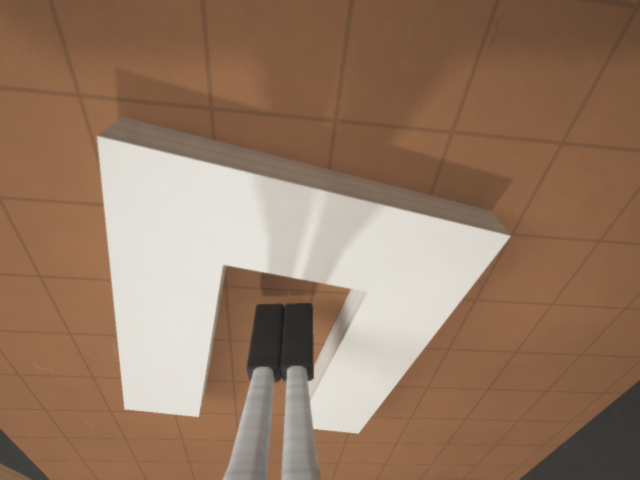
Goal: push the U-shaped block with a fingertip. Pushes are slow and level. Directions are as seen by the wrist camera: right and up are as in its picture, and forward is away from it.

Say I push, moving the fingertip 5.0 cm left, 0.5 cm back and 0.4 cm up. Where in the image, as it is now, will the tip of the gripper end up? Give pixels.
(131, 301)

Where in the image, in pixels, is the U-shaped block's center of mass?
(282, 313)

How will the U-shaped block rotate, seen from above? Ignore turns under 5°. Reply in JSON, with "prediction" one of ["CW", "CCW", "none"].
{"prediction": "none"}
